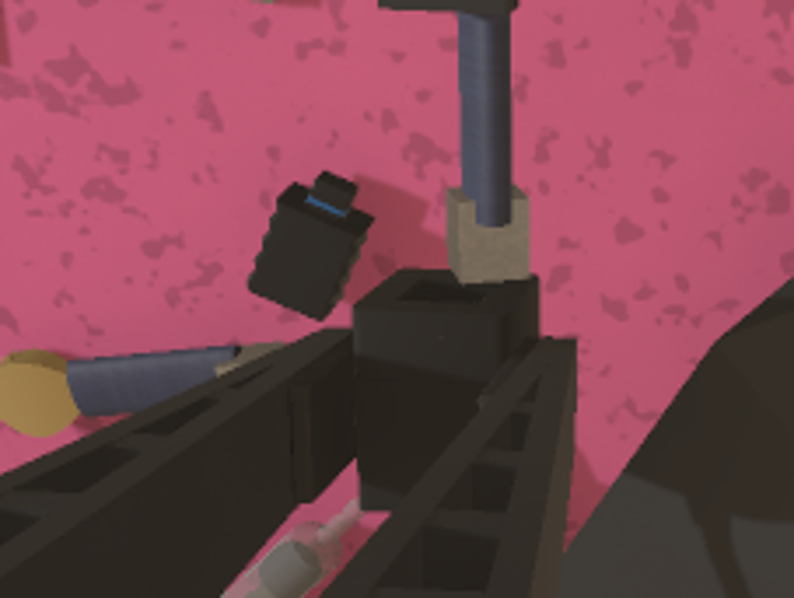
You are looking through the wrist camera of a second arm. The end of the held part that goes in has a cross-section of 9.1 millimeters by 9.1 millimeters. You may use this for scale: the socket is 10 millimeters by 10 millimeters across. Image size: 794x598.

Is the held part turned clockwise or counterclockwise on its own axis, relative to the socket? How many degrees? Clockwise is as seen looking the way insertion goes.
26 deg counterclockwise

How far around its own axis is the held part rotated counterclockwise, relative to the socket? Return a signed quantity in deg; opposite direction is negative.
26

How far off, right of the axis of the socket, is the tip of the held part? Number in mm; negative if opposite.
4.9

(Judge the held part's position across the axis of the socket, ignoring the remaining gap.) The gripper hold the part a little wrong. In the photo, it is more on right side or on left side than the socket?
Right side

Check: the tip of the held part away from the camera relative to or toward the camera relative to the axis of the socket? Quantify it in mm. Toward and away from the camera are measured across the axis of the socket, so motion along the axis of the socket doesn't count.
0.4 mm away

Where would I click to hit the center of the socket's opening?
[450, 290]

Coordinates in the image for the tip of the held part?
[488, 272]

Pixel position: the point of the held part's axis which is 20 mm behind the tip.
[485, 124]

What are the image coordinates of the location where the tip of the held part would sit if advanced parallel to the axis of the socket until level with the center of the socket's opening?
[488, 288]

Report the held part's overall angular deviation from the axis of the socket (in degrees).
1
